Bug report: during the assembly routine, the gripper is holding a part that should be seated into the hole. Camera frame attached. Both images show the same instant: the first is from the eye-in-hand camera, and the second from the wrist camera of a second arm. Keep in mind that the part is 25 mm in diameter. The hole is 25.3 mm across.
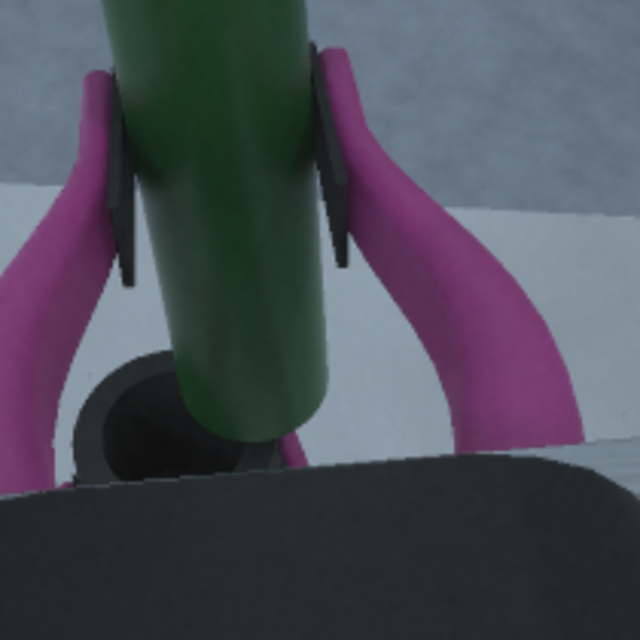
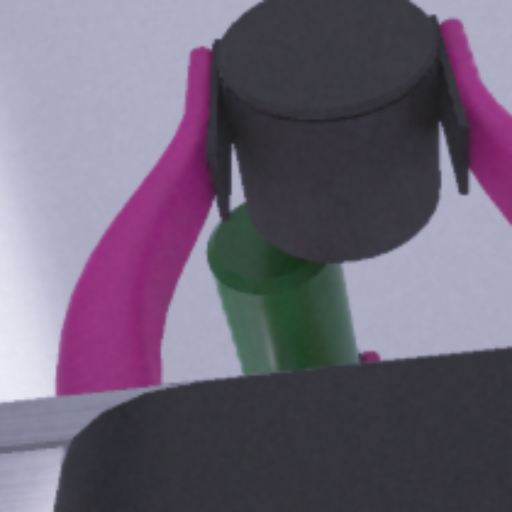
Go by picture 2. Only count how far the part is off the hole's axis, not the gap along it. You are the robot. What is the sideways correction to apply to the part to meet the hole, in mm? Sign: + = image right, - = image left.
+15 mm
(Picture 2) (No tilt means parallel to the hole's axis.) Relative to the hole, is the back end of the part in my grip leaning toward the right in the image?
Yes
